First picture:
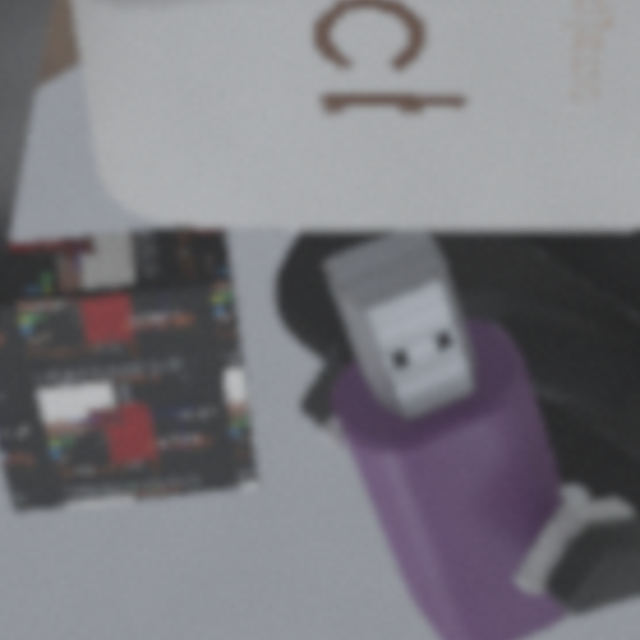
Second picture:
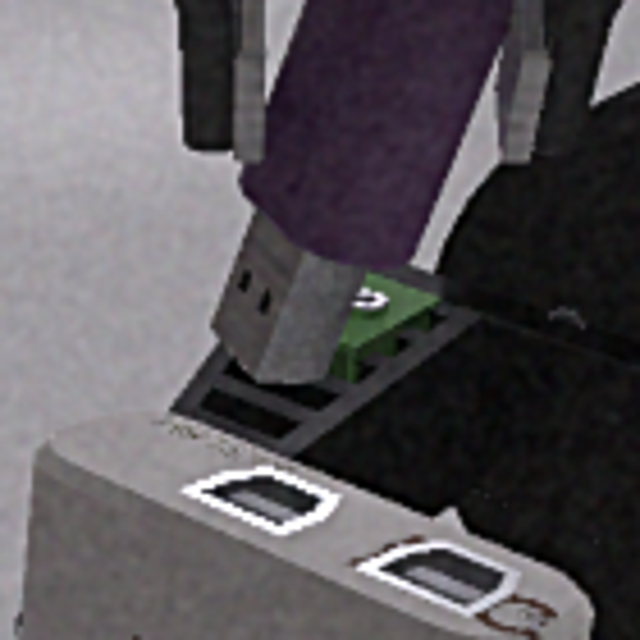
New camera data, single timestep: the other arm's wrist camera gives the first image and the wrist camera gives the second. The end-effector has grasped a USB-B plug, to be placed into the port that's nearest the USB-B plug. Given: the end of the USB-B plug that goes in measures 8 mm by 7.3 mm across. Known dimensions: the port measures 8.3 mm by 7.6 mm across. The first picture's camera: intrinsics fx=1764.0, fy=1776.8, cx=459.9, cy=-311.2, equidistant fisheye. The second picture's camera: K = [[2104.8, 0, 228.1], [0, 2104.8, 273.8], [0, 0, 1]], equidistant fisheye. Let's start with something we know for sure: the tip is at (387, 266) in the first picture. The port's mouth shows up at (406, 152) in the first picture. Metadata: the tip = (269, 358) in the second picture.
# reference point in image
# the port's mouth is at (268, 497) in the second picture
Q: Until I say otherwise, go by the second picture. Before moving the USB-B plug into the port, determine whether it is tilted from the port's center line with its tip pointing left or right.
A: left

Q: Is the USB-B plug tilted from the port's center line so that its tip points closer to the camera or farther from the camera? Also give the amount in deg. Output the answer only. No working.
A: 4° farther

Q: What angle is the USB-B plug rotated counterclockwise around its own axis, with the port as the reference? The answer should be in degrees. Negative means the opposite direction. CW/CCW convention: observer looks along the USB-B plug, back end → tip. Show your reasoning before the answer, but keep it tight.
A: Across its tip, its midline runs from (230, 355) to (307, 362)
Matched to the port, that would run from (241, 364) to (296, 353)
So it's rolled about 22° clockwise
Answer: -22
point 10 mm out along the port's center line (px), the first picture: (409, 253)
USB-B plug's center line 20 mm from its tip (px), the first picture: (449, 447)
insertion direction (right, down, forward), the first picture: [0.00, -0.89, -0.46]
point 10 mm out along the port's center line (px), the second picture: (283, 381)
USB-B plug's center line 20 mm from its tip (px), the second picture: (359, 131)
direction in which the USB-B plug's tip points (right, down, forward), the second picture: [-0.33, 0.87, 0.36]
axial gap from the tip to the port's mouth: 11.4 mm
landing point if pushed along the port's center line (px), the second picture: (252, 490)
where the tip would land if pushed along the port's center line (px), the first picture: (382, 152)
